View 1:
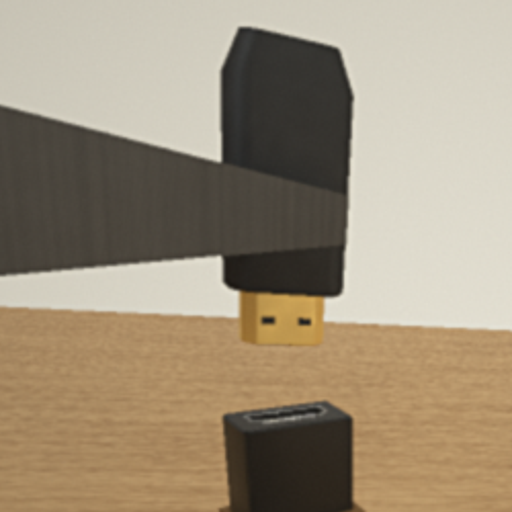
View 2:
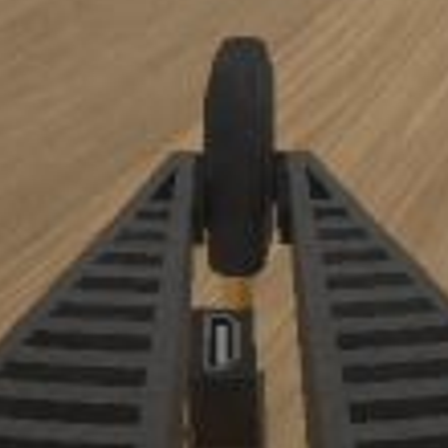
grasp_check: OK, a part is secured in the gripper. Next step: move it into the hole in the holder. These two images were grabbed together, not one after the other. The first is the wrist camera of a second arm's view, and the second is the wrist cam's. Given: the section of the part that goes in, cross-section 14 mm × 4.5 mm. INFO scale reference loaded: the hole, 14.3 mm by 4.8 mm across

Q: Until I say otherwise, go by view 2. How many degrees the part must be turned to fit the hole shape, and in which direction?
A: 9° counterclockwise

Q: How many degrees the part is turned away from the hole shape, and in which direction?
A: 9° clockwise

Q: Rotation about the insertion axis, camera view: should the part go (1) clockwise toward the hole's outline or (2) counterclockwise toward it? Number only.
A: 2

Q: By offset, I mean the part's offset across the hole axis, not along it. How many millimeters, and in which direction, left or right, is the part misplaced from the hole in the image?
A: 4.2 mm, right

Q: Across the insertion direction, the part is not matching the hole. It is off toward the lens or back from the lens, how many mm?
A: Toward the lens, 2.4 mm.

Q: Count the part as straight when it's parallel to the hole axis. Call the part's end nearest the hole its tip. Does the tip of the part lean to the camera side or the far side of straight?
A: It leans to the camera side, by 4°.

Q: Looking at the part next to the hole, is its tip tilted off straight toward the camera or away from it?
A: Its tip is tilted off toward the camera.

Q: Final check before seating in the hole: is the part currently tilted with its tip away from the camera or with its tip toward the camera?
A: It is tilted with its tip 4° toward the camera.
